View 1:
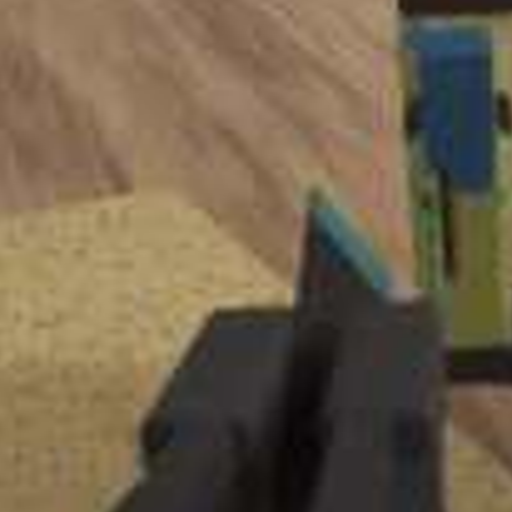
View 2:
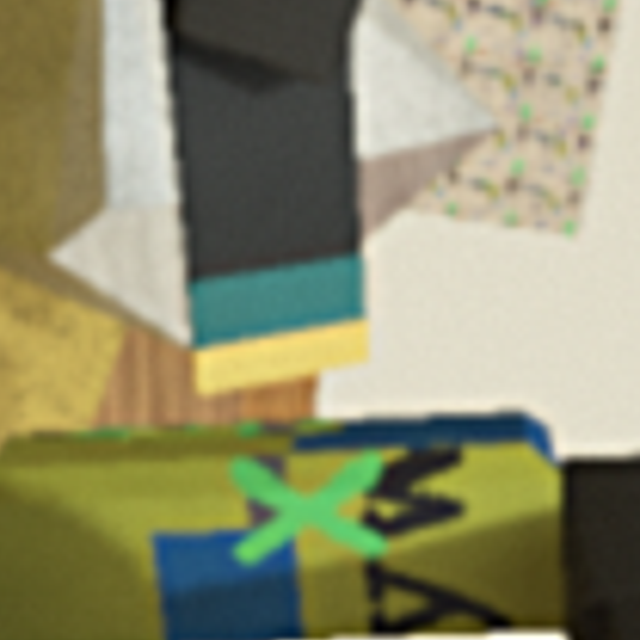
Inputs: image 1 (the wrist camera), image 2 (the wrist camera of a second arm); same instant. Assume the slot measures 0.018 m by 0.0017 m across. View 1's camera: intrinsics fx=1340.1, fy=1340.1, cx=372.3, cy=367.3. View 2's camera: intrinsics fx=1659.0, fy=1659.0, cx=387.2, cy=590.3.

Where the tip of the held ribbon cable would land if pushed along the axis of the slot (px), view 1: (355, 211)
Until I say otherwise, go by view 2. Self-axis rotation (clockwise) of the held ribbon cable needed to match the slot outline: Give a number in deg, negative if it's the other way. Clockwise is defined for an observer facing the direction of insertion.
+30.1
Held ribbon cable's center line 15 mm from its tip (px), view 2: (272, 210)
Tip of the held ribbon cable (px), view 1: (354, 216)
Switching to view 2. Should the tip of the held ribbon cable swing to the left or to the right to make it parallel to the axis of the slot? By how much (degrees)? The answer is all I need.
0.8° right
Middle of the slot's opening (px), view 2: (234, 431)
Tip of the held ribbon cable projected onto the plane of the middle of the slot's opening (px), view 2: (285, 388)
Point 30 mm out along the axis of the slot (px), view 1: (449, 383)
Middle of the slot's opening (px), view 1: (447, 229)
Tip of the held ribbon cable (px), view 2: (284, 377)
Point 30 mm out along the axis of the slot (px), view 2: (196, 62)
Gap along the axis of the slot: 1 mm
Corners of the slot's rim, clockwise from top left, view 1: (437, 170), (450, 169), (456, 284), (444, 285)
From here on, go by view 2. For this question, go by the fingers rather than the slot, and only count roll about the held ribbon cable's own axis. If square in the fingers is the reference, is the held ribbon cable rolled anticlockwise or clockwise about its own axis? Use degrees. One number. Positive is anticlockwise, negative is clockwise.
+30.1
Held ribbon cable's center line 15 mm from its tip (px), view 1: (348, 286)
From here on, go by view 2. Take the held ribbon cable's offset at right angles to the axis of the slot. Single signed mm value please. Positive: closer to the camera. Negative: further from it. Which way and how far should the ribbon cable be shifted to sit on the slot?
11
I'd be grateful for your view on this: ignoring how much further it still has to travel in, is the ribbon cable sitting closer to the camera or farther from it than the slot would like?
farther
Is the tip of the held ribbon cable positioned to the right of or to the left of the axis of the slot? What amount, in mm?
5 mm right
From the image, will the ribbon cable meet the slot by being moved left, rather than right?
Yes
